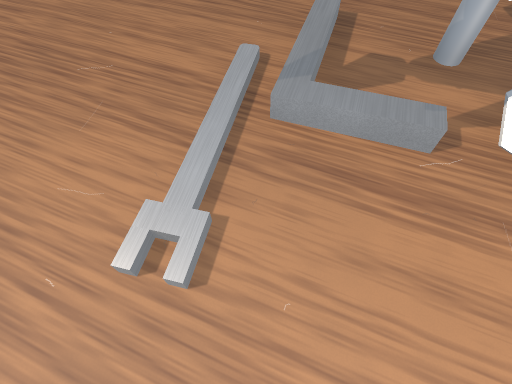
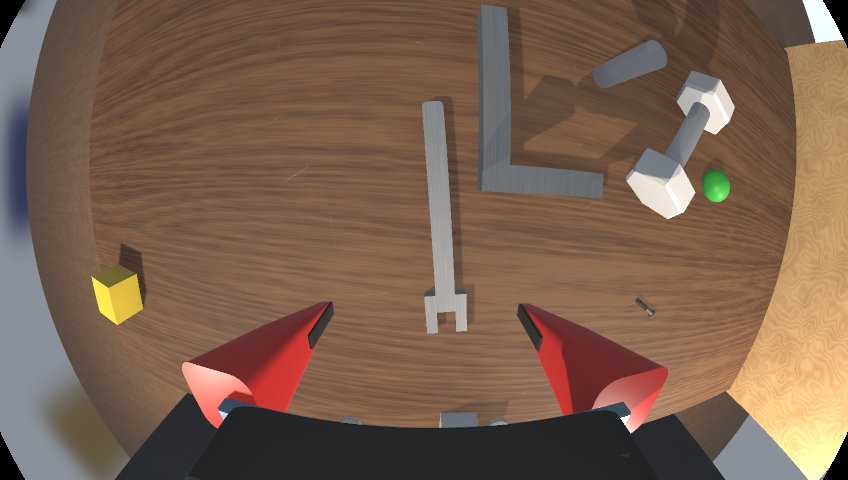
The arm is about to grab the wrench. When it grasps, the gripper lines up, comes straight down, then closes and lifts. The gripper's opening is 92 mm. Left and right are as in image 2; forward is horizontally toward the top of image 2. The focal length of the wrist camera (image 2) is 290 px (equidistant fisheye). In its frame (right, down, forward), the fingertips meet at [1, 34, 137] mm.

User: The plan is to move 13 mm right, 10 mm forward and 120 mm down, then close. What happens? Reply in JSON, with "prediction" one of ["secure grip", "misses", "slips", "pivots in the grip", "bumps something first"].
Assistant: {"prediction": "secure grip"}
